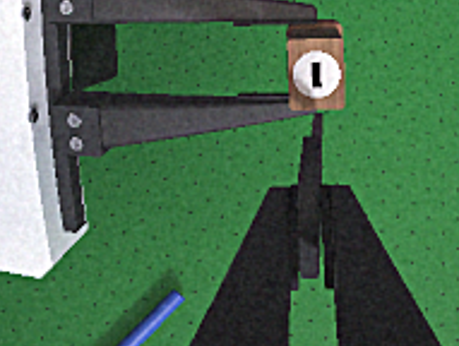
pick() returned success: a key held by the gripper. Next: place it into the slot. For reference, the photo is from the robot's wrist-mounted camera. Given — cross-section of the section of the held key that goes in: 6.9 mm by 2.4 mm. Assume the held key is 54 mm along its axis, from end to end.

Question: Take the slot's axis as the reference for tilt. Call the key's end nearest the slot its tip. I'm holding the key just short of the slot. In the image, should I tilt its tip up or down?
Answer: Down
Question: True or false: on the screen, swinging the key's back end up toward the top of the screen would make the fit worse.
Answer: False
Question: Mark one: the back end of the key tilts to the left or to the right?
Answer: left
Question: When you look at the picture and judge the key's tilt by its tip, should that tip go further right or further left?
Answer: The tip should go further left.
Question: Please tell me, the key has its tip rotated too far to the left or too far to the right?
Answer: Too far to the right.
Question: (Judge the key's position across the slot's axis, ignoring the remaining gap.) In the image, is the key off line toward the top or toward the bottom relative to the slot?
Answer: Toward the bottom
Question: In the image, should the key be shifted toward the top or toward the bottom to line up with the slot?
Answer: Toward the top
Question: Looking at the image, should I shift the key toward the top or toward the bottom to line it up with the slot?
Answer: Shift it toward the top of the image.
